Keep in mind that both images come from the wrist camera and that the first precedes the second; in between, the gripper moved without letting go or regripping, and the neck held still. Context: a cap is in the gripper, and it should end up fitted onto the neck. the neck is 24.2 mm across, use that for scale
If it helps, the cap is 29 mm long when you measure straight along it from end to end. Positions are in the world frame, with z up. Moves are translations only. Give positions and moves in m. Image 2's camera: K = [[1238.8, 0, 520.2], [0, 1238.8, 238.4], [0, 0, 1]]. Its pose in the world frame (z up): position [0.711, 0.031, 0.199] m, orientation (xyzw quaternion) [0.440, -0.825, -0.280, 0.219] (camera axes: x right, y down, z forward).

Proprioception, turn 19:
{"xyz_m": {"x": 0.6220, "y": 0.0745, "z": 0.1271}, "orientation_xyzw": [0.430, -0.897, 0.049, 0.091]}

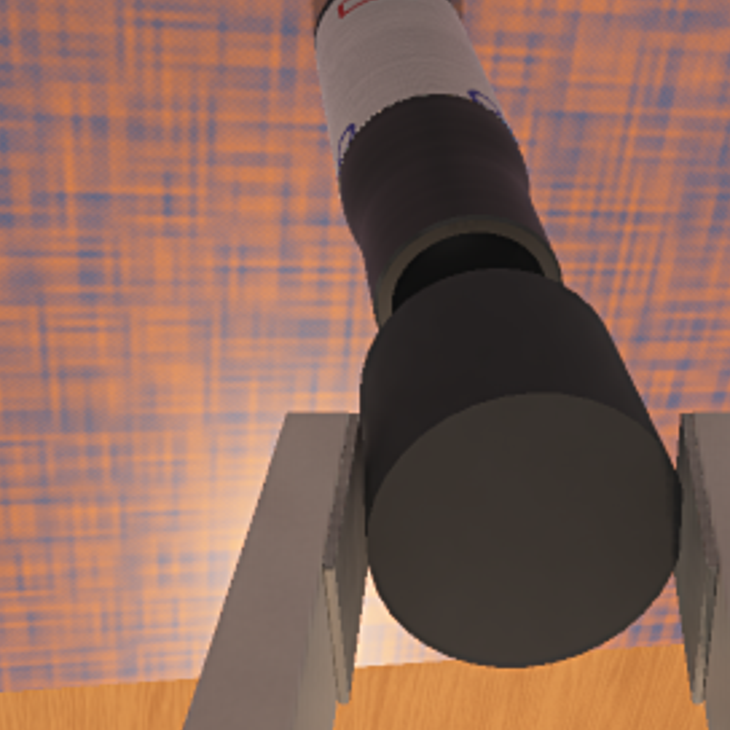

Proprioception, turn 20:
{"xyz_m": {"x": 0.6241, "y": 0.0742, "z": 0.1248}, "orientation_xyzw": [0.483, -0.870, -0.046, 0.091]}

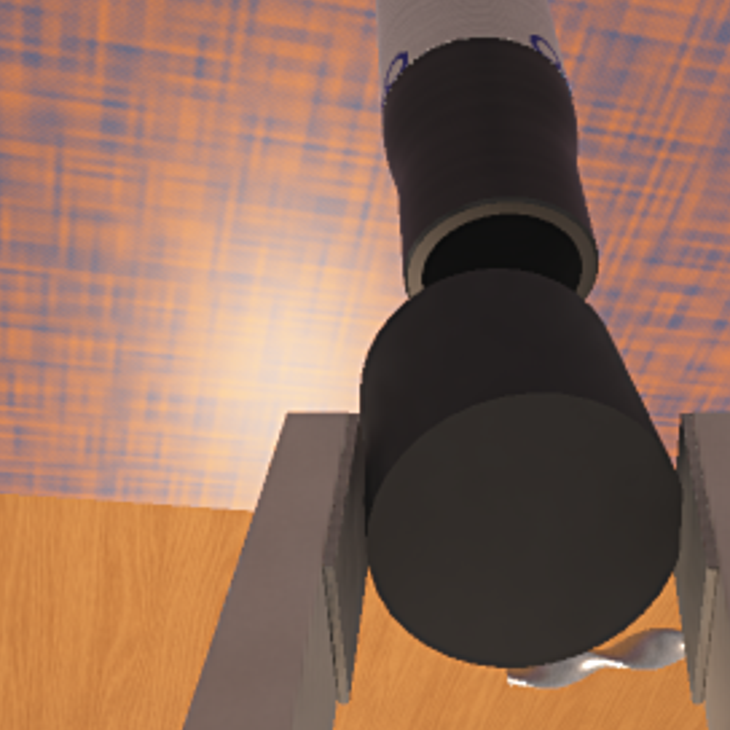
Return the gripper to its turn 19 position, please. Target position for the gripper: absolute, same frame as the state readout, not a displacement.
{"x": 0.6220, "y": 0.0745, "z": 0.1271}
